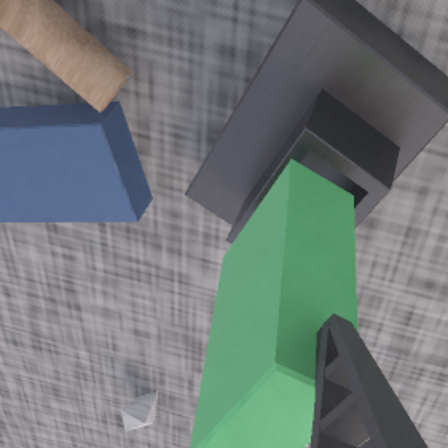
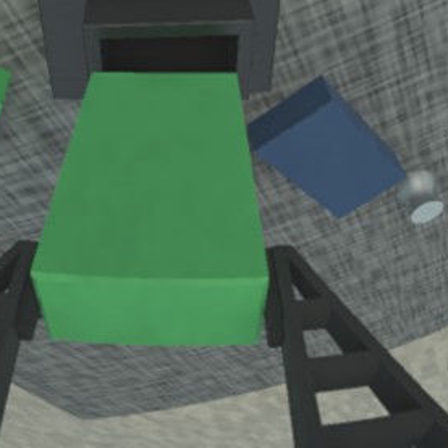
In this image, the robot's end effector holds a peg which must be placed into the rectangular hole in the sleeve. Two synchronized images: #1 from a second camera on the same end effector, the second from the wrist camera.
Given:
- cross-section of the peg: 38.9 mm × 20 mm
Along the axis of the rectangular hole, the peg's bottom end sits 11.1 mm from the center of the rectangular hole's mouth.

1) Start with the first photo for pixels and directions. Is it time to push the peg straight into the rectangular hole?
No. Swing the peg's tail end 10° left, pivoting on its tip. Move the peg 4 mm right and 3 mm away from the camera. Then slide it straight in.
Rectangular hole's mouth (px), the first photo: [302, 217]
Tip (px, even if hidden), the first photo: [285, 226]
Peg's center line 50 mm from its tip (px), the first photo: [274, 353]
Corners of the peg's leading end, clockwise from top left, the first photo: [292, 161], [348, 194], [279, 280], [227, 254]
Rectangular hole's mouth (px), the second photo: [169, 66]
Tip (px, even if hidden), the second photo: [164, 102]
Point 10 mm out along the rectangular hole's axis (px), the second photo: [171, 87]
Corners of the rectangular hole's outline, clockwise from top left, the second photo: [99, 38], [239, 34], [235, 90], [104, 94]
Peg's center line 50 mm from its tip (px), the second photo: [156, 228]
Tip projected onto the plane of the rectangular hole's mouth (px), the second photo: [163, 78]
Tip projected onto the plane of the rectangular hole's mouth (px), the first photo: [293, 204]
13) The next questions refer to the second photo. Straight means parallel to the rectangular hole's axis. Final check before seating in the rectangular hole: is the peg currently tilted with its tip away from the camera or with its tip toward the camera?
It is tilted with its tip 9° away from the camera.
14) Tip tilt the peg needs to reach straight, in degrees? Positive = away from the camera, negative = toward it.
-9°
